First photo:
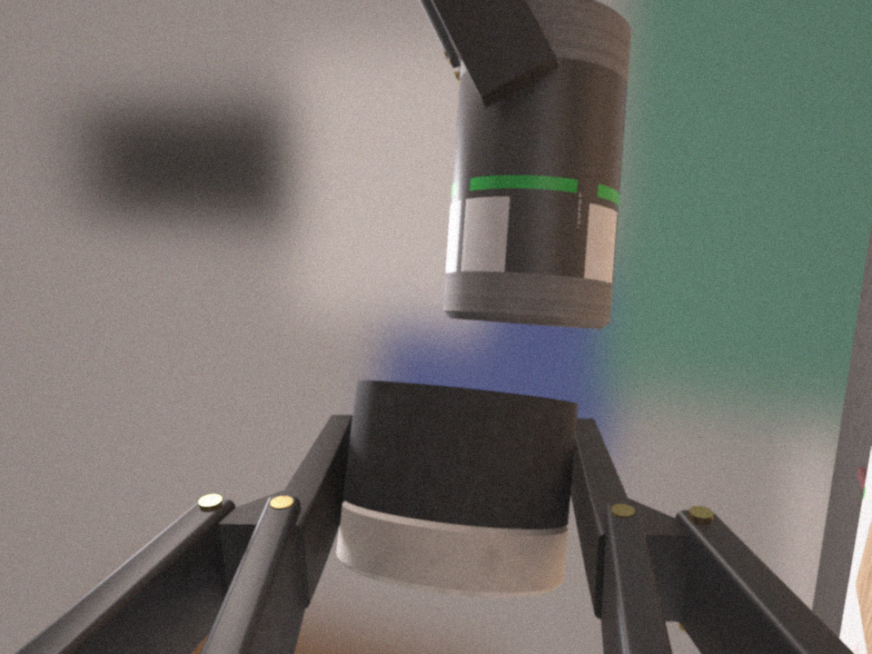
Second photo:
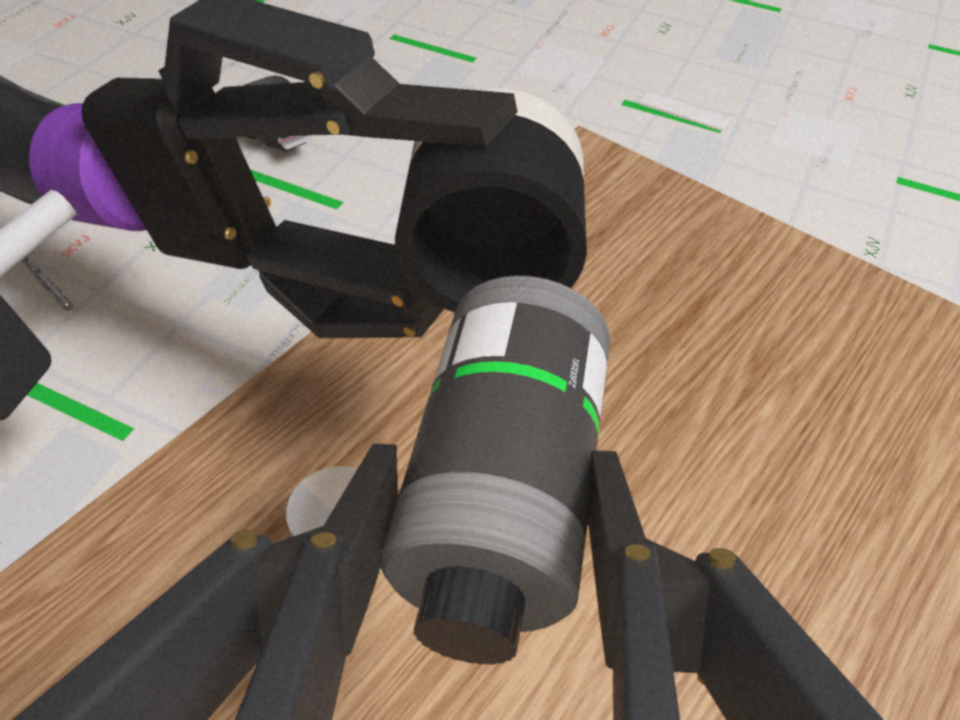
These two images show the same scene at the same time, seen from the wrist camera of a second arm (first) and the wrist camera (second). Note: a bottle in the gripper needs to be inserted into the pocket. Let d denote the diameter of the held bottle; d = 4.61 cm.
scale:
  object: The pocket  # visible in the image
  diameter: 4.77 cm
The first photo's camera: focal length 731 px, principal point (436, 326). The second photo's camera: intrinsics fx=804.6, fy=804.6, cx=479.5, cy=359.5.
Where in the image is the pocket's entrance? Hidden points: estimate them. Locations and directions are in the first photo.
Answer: (466, 393)

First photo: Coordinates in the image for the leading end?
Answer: (524, 323)

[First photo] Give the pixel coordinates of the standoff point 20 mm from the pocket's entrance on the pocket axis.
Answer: (474, 318)

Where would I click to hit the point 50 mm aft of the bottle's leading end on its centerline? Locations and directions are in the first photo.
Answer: (538, 144)

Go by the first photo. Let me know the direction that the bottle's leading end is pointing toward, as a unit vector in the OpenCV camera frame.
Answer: [-0.07, 1.00, 0.01]

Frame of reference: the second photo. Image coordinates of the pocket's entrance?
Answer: (490, 252)

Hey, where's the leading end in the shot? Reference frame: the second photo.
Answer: (531, 330)

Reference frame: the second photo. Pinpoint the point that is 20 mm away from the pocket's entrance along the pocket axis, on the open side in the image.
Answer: (486, 298)

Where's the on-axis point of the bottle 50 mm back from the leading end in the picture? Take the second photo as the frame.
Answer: (501, 472)

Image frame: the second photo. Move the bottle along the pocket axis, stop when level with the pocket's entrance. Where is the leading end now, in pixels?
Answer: (532, 281)

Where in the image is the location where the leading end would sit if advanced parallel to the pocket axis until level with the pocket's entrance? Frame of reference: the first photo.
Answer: (517, 399)

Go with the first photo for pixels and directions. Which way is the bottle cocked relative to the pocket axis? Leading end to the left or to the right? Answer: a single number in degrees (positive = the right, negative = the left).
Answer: +1

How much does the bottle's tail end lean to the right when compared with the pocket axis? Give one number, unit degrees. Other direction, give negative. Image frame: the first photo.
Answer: -1

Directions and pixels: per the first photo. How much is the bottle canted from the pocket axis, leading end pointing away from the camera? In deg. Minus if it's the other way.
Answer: +8

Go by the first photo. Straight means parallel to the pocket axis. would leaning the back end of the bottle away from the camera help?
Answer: yes

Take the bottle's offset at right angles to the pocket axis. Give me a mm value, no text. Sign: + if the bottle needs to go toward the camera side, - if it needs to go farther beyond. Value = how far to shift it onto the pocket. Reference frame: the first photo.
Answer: 10

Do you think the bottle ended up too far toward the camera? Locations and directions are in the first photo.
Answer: No
